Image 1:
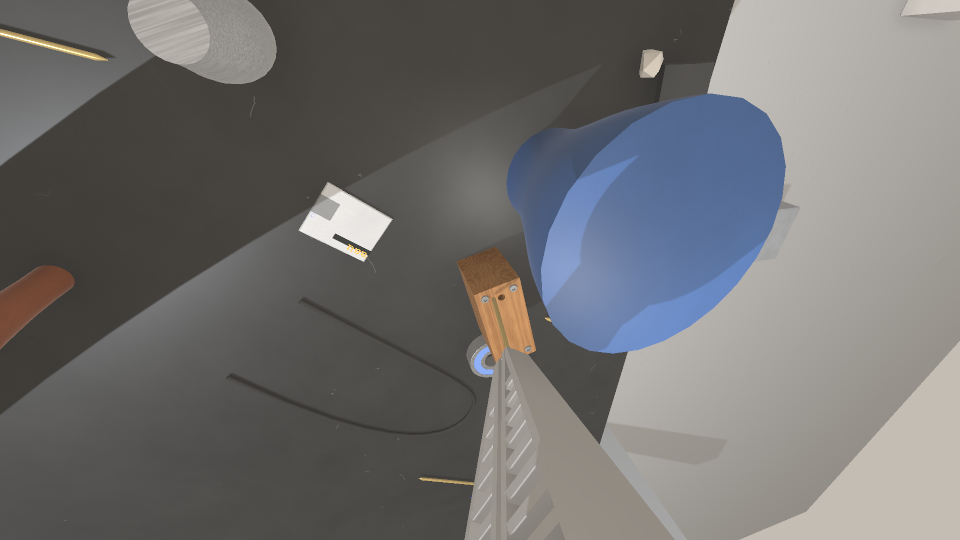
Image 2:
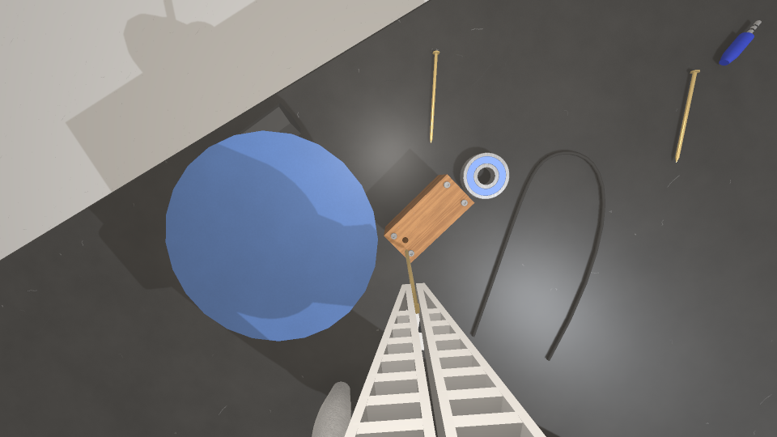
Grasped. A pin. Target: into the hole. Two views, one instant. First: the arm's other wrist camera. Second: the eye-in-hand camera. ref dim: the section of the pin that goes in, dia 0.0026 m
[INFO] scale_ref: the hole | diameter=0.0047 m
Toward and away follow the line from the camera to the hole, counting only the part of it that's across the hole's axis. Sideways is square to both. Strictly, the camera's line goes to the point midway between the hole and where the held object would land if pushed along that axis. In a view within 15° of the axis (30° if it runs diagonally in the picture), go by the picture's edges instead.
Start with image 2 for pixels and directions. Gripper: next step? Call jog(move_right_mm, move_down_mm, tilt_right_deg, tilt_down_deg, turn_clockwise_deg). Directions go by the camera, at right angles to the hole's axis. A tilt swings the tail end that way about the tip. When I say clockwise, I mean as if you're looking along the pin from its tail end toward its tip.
jog(-0.7, -6.7, -2, -11, 0)
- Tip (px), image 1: (493, 296)
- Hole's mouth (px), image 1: (501, 297)
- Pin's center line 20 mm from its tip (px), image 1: (498, 314)
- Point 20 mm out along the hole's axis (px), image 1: (513, 316)
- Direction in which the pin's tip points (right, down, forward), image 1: [-0.11, -0.44, 0.89]
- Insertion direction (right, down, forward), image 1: [-0.29, -0.48, 0.83]
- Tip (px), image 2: (406, 249)
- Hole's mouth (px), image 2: (405, 240)
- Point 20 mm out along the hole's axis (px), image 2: (406, 246)
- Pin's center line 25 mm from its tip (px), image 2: (408, 264)
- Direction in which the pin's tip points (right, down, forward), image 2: [-0.02, -0.32, 0.95]
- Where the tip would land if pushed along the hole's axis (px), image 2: (406, 248)
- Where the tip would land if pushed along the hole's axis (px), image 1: (492, 295)
